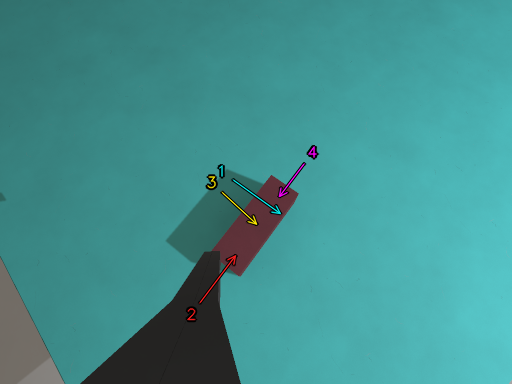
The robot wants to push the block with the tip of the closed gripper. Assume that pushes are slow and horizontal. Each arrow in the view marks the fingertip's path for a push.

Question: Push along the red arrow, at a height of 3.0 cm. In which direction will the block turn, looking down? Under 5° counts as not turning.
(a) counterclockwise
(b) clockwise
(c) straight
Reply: c
